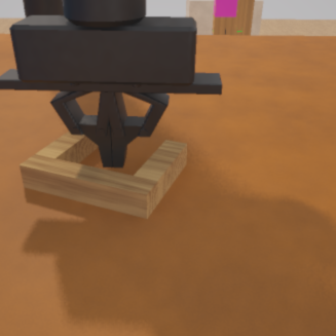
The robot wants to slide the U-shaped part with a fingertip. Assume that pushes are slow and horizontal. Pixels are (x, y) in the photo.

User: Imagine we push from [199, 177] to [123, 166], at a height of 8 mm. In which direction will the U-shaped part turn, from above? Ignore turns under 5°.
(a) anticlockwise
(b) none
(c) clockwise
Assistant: a
